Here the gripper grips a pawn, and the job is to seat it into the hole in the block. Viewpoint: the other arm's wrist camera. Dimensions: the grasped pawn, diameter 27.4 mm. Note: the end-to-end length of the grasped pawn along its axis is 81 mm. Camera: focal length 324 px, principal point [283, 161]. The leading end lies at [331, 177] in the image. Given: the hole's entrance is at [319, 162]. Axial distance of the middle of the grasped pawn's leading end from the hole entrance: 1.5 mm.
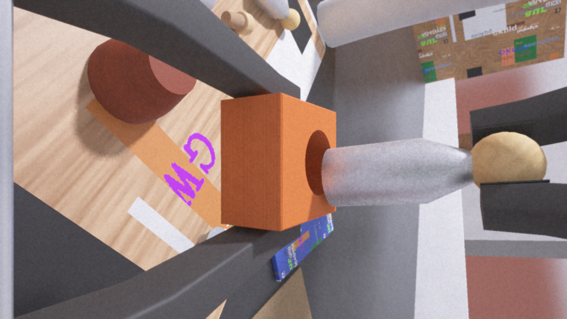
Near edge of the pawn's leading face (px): [321, 177]
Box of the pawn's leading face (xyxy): [321, 149, 340, 205]
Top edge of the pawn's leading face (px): [329, 149]
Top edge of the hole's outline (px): [319, 130]
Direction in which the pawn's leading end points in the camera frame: [-0.88, 0.09, 0.47]
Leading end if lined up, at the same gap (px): [322, 162]
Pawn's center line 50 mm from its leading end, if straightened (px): [449, 180]
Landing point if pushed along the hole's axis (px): [328, 177]
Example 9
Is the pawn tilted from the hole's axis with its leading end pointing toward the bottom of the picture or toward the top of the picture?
Down
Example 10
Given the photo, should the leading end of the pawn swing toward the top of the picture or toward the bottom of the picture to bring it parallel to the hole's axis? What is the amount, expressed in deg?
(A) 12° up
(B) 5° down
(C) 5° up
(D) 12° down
C
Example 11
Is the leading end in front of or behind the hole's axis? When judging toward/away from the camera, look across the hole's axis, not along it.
Behind
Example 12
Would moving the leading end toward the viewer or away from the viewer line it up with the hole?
Toward
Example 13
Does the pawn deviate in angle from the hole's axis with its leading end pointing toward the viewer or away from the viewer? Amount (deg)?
Toward, 2°
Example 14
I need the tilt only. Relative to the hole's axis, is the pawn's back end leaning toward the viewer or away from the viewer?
Away
